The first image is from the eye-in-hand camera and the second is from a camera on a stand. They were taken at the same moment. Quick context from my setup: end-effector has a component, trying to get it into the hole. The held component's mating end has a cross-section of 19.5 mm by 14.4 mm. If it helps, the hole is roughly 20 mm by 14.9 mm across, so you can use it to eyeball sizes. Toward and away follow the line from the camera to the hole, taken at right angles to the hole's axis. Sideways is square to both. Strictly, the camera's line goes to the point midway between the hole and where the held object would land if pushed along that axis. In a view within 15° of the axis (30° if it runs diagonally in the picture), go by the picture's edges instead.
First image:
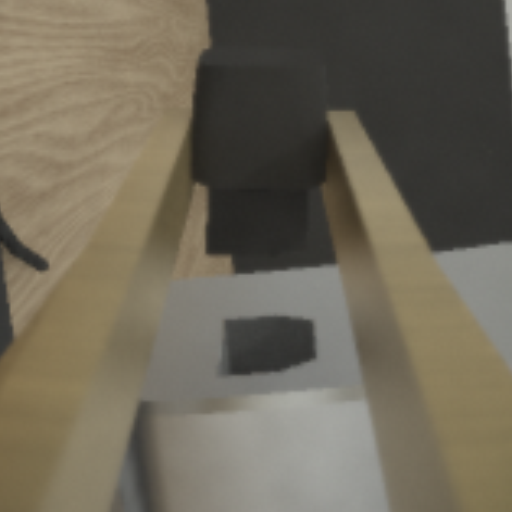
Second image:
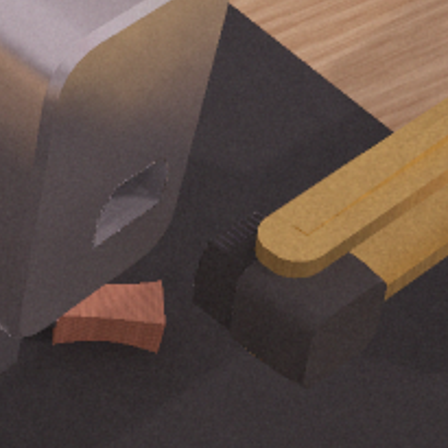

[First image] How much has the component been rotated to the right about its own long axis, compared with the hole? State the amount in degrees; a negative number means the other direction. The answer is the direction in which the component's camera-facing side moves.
0.0
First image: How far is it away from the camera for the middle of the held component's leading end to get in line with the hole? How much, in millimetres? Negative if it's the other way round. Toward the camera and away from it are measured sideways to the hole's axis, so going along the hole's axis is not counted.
4.3
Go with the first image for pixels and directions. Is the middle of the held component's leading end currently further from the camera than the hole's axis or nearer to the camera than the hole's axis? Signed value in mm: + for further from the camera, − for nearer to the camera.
-4.3
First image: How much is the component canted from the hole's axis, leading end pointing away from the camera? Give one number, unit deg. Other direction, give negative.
-3.1
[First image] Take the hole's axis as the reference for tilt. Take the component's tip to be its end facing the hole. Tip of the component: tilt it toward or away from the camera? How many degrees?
Away, 3.1°
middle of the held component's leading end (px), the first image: (257, 235)
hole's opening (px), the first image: (268, 343)
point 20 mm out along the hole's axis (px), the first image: (256, 231)
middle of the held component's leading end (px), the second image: (229, 251)
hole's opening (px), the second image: (133, 198)
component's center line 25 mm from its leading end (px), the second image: (333, 326)
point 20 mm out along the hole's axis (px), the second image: (210, 260)
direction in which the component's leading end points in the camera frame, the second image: [-0.60, -0.47, 0.65]
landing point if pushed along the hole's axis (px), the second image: (147, 188)
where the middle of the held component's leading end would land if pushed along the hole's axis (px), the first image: (269, 355)
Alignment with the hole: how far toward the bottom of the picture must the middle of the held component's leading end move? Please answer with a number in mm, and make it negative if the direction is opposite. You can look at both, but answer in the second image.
3.5
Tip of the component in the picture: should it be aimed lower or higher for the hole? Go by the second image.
higher
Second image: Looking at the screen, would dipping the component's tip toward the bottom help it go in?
No
